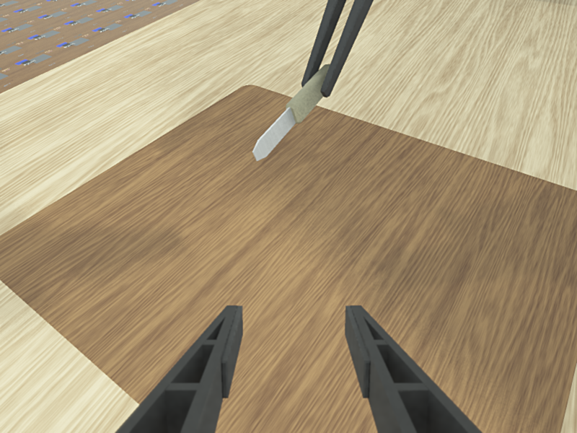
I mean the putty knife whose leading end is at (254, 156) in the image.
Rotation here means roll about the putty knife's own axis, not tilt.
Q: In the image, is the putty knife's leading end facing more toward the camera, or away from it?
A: Toward
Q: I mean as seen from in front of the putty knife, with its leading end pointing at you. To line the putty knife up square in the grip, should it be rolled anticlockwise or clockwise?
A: Clockwise
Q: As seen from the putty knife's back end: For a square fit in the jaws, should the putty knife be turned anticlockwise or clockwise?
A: Anticlockwise
